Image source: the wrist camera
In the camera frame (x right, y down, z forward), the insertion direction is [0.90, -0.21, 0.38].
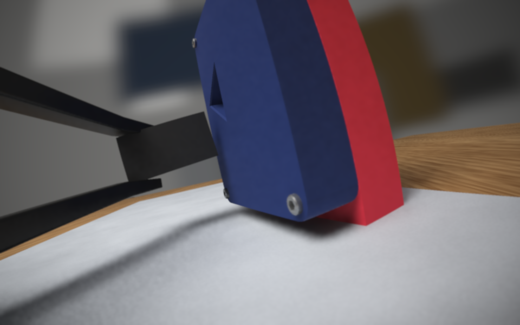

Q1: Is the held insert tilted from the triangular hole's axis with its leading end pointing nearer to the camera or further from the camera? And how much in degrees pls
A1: Further, 1°
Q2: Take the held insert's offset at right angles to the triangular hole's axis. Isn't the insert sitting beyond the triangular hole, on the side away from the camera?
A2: Yes
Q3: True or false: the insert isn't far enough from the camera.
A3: False
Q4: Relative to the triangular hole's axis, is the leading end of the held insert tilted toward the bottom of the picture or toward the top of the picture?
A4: Up
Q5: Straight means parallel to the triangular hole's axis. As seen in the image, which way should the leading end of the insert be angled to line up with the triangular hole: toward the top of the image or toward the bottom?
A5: bottom
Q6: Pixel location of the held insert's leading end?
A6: (208, 135)
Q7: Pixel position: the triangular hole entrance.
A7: (216, 96)
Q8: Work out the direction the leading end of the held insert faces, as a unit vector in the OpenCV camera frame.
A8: [0.87, -0.31, 0.37]
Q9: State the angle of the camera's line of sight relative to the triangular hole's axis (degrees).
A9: 75°
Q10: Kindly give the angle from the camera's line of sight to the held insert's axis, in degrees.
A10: 77°
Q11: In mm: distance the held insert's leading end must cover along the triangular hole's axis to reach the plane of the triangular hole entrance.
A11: 4.7 mm
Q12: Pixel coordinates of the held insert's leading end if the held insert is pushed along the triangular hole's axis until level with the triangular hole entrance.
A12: (217, 134)
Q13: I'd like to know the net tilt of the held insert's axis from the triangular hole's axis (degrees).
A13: 6°
